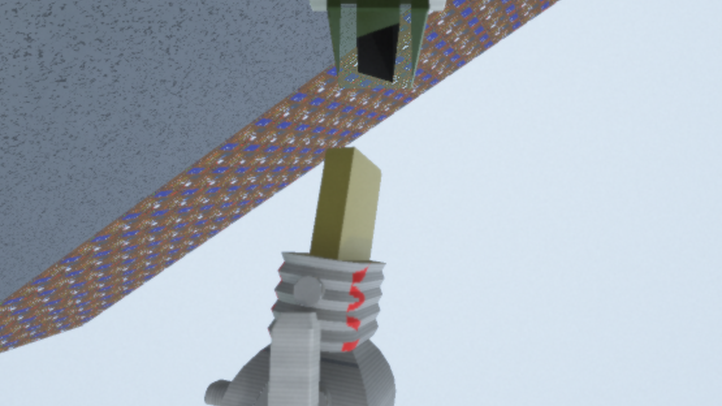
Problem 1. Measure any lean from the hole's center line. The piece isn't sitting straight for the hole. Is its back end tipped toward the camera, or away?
Away
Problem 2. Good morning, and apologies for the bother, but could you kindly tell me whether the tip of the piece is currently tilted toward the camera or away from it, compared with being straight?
Toward
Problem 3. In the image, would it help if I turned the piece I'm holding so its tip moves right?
No
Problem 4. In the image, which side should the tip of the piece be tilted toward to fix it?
Left
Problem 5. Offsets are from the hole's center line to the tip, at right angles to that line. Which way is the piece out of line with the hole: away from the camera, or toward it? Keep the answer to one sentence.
It is out of line away from the camera.
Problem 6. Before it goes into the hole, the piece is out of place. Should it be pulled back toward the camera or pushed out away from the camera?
Pulled back
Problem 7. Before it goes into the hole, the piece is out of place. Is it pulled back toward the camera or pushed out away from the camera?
Pushed out
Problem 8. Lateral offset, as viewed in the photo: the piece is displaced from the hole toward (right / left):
Left
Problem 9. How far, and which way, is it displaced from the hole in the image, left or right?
3.8 mm left
